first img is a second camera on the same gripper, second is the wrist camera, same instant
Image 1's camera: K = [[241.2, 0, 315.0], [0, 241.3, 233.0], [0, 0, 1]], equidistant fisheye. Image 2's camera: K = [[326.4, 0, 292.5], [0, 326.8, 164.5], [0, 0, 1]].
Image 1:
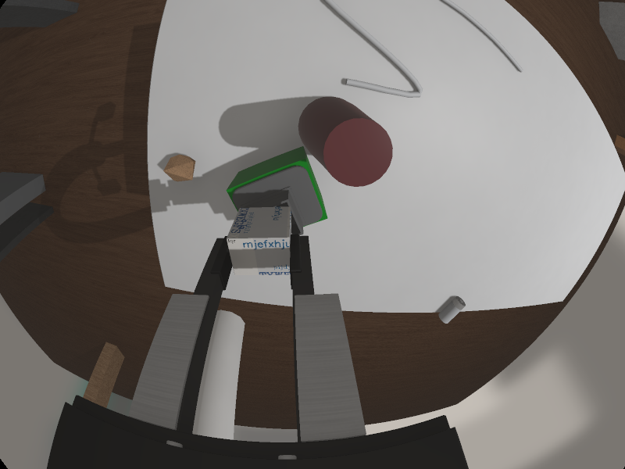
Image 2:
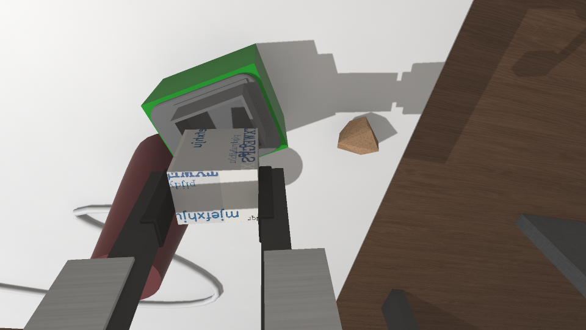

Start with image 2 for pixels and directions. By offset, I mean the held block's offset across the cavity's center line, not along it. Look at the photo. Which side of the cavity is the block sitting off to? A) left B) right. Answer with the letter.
B
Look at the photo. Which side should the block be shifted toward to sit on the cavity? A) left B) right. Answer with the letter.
A
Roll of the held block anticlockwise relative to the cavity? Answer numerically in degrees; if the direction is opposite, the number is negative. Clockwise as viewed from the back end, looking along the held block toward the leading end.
-20
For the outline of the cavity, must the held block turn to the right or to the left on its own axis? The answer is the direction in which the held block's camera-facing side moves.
left
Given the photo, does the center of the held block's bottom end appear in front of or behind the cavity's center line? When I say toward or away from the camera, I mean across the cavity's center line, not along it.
behind
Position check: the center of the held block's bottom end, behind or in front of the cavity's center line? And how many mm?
5.6 mm behind
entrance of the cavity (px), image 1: (271, 226)
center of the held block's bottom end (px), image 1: (266, 224)
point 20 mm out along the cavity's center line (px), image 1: (269, 240)
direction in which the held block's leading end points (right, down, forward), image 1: [-0.07, -0.53, 0.84]
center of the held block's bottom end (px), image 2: (224, 152)
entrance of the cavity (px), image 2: (219, 134)
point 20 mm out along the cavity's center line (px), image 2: (215, 152)
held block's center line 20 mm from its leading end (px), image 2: (220, 172)
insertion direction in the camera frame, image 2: [-0.08, -0.53, 0.84]
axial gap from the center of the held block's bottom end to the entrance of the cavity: 8.6 mm
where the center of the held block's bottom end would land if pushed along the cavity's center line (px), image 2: (225, 145)
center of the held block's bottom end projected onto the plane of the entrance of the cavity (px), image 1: (267, 218)
